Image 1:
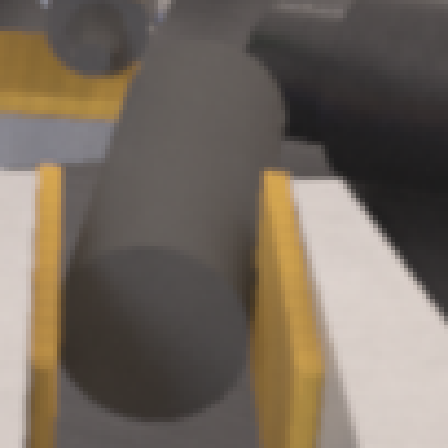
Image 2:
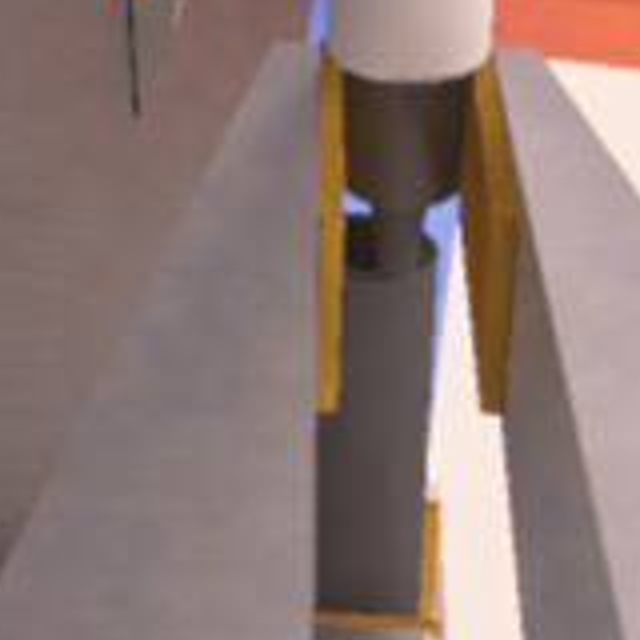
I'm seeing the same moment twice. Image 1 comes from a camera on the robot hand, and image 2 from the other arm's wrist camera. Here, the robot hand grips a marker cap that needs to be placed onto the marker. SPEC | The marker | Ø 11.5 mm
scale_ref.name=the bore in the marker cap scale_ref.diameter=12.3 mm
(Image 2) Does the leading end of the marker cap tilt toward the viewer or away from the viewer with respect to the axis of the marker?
Away
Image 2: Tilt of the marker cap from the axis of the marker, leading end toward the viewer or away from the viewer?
Away
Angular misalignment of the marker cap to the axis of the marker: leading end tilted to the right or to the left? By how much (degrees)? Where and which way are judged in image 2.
0 deg
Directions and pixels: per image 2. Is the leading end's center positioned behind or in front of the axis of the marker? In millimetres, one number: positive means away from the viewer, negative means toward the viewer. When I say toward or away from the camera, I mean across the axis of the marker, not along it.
10.8
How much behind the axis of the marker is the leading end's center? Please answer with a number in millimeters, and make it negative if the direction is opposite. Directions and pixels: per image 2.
10.8
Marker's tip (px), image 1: (92, 59)
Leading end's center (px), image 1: (203, 115)
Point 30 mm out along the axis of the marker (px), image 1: (69, 192)
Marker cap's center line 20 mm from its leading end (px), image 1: (182, 203)
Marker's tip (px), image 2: (395, 265)
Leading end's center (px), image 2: (358, 243)
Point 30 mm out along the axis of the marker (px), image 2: (381, 543)
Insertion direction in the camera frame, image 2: [0.02, -0.91, -0.41]
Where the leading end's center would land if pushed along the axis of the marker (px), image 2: (360, 207)
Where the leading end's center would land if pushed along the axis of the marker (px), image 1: (204, 99)
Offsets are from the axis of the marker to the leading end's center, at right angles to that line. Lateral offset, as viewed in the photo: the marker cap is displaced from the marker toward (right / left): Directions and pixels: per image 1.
Right
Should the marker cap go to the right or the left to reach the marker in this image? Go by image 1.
The left
